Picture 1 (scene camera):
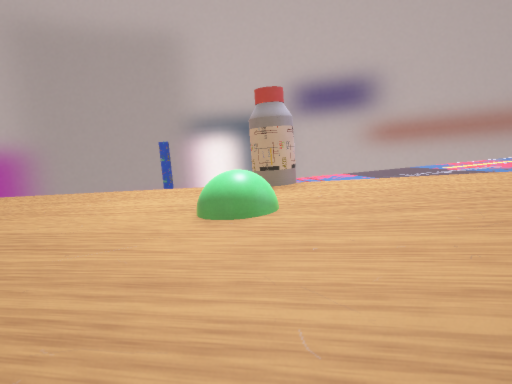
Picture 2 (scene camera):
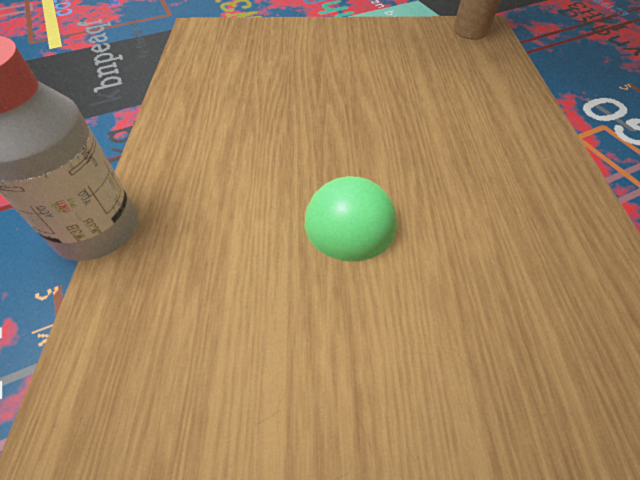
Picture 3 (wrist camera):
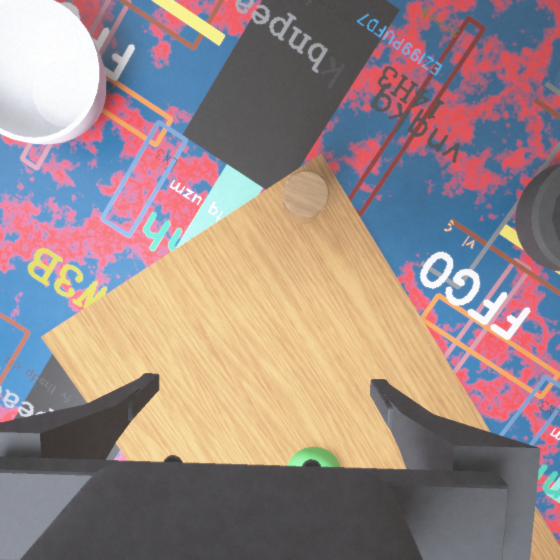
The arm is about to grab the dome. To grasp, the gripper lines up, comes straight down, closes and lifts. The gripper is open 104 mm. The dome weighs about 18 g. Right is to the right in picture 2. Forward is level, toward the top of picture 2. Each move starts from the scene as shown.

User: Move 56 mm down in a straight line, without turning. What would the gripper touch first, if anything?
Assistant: Nothing

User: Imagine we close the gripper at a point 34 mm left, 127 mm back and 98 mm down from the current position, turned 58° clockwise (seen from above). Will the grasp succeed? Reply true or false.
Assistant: false

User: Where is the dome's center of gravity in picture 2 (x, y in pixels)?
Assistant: (351, 211)

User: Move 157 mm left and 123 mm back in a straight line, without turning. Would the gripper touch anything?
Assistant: No.
